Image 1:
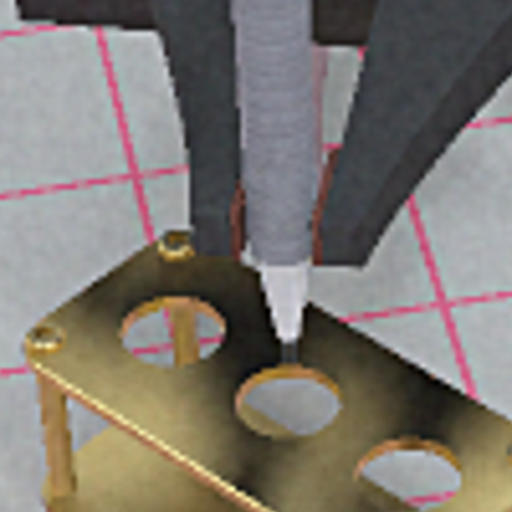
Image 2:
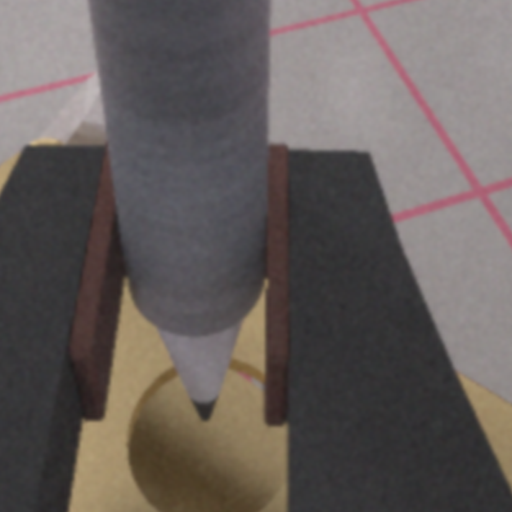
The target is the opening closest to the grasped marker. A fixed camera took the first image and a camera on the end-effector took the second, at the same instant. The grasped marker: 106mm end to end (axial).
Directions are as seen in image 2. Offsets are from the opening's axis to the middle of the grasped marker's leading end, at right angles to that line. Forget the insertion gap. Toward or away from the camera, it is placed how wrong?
Too much toward the camera
